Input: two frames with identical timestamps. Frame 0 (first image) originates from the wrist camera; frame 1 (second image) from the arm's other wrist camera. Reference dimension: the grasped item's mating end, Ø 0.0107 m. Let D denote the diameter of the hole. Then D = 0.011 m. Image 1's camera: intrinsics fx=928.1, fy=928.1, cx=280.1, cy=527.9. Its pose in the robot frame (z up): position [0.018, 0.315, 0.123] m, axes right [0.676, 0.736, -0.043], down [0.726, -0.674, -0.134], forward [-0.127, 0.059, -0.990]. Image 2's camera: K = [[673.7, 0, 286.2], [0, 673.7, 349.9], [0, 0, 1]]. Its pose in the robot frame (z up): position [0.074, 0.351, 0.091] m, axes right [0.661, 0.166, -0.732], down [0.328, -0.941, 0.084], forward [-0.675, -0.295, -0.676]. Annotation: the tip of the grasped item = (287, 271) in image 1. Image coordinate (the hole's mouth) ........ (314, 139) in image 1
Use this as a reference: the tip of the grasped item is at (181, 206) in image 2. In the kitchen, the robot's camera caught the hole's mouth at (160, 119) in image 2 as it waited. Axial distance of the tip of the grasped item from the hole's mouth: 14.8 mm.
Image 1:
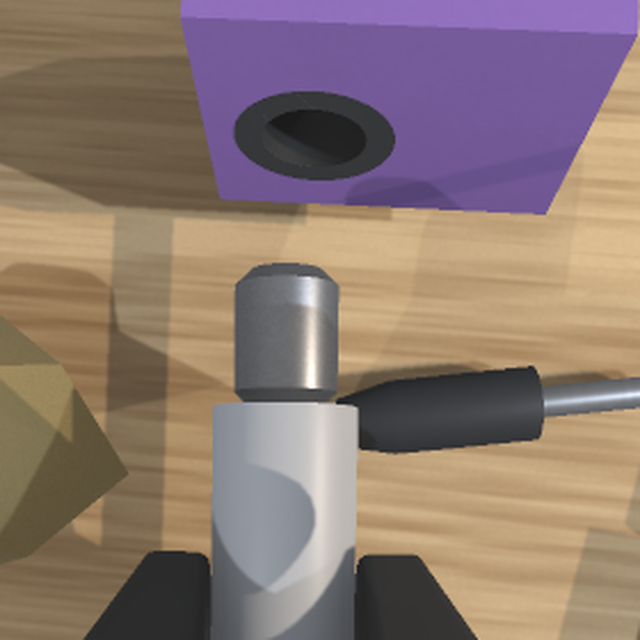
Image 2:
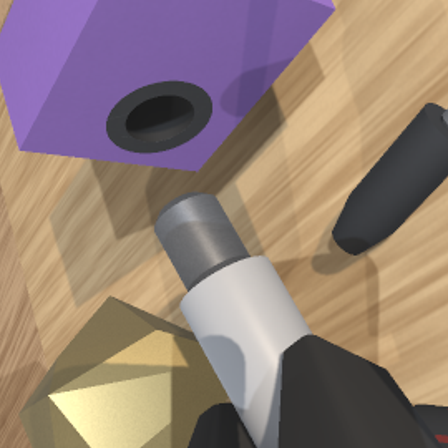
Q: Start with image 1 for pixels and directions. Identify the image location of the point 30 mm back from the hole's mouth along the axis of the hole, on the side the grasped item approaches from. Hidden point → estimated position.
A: (294, 416)
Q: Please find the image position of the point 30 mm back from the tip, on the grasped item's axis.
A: (283, 561)
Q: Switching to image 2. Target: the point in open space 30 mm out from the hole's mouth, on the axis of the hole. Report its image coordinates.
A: (219, 290)
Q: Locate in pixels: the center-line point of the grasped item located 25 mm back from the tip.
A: (261, 347)
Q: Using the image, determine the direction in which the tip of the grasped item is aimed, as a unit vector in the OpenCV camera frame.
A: [-0.49, -0.86, 0.15]
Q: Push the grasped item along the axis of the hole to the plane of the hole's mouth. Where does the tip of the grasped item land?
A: (153, 126)
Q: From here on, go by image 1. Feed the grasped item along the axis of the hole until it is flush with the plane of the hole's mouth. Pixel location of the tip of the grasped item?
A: (297, 137)
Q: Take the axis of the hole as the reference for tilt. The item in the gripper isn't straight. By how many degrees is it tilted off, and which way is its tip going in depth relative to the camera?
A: 10.5°, tip toward the camera
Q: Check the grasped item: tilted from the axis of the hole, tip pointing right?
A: no
